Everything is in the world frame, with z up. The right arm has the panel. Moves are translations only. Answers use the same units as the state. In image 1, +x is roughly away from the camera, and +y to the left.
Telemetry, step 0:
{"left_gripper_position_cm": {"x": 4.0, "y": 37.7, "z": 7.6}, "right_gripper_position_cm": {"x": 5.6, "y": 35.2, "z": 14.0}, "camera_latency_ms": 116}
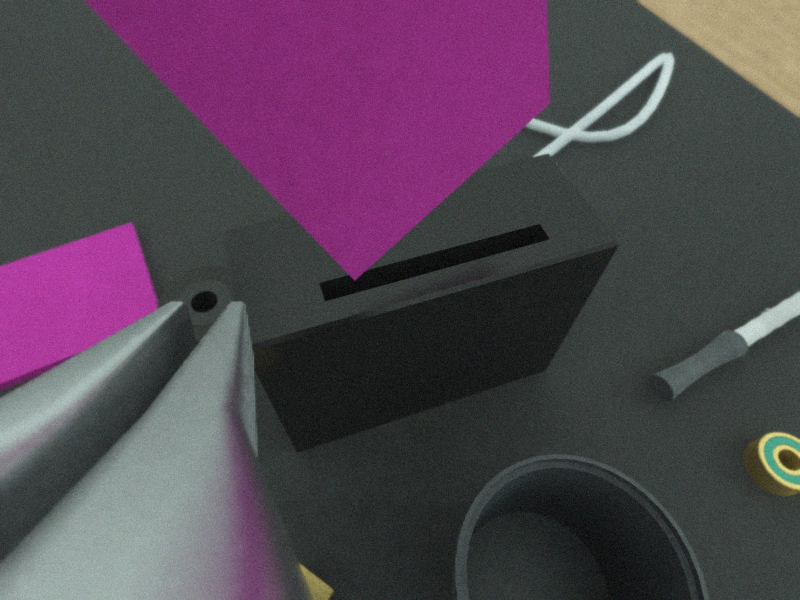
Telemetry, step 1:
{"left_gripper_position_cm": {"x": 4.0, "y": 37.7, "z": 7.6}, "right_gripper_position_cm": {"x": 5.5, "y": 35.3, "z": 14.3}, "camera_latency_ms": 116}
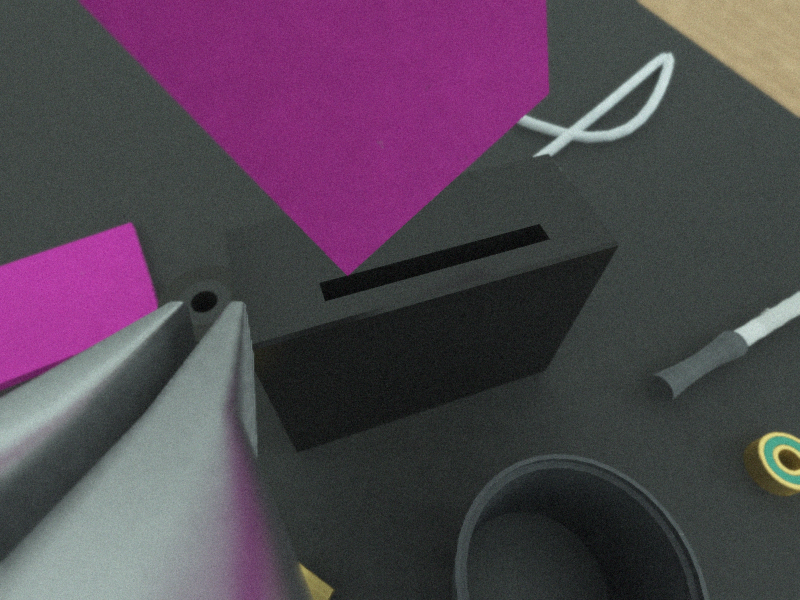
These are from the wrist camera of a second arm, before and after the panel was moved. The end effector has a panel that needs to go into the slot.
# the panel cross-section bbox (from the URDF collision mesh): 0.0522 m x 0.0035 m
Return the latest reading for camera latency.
116 ms
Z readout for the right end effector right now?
14.3 cm
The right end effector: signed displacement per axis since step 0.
{"x": -0.1, "y": 0.1, "z": 0.3}
